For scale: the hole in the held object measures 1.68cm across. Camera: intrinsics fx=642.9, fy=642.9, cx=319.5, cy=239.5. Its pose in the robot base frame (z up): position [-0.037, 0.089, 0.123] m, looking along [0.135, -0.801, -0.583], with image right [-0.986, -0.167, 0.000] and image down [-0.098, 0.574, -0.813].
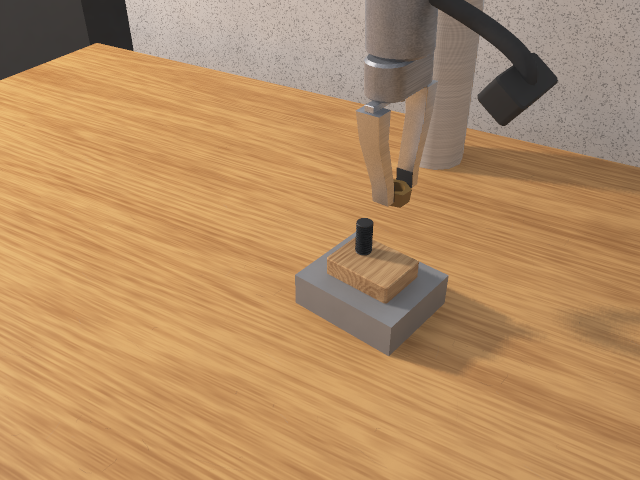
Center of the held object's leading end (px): [393, 199]
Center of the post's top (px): [364, 222]
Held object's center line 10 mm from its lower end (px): [395, 190]
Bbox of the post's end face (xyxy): [356, 217, 372, 226]
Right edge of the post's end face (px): [372, 222]
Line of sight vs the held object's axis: 58°
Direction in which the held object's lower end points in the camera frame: [-0.10, 0.80, 0.59]
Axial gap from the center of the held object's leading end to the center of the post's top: 11 mm
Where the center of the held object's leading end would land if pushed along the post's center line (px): [392, 209]
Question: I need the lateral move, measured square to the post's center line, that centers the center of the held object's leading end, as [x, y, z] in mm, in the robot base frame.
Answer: [23.1, 26.2, 0.0]
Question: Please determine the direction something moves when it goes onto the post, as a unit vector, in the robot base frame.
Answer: [0.00, 0.00, -1.00]
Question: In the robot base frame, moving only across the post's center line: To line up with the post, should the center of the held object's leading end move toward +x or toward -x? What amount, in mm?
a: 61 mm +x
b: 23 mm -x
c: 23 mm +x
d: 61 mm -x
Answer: c
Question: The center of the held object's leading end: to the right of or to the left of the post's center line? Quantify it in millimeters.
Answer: Right, 25 mm
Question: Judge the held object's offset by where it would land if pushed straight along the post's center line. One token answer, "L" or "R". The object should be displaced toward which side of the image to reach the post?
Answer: L
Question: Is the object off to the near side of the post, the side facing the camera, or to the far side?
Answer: far
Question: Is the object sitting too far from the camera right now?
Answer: Yes
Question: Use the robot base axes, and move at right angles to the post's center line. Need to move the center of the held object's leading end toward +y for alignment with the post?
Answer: Yes
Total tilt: 6°
